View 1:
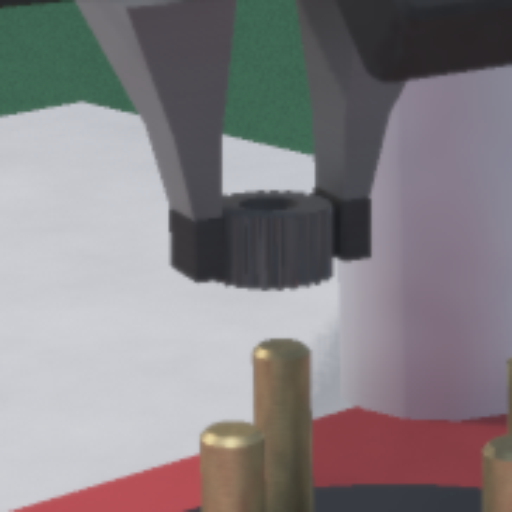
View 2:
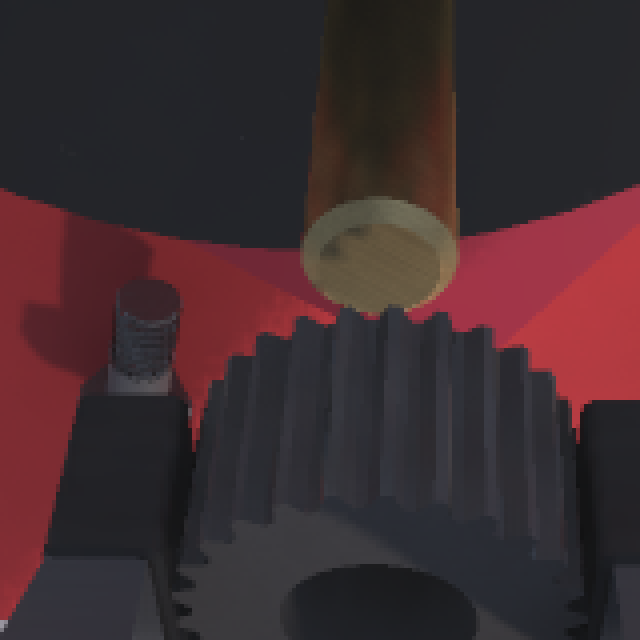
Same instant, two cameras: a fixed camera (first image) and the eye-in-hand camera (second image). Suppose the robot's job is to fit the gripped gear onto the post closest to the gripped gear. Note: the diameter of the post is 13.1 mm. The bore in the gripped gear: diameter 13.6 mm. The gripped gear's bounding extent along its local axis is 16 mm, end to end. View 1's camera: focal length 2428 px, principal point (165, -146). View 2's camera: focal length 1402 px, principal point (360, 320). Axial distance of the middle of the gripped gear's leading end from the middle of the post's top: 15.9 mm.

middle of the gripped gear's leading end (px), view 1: (270, 274)
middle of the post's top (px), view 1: (281, 345)
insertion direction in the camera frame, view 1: [0.03, 0.99, 0.10]
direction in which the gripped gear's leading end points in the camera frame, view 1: [0.02, 1.00, 0.08]
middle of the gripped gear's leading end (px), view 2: (387, 435)
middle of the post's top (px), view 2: (378, 270)
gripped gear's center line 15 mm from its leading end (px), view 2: (379, 604)
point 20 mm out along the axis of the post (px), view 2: (371, 457)
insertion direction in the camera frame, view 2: [0.04, -0.71, 0.71]
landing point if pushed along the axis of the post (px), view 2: (391, 291)
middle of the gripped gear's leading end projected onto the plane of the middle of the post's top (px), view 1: (272, 342)
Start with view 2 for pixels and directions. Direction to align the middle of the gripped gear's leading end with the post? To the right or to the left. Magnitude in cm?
left, 0.11 cm
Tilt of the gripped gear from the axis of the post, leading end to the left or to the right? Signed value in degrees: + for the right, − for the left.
1
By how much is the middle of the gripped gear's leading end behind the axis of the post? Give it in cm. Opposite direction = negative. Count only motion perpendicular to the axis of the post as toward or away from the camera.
0.24
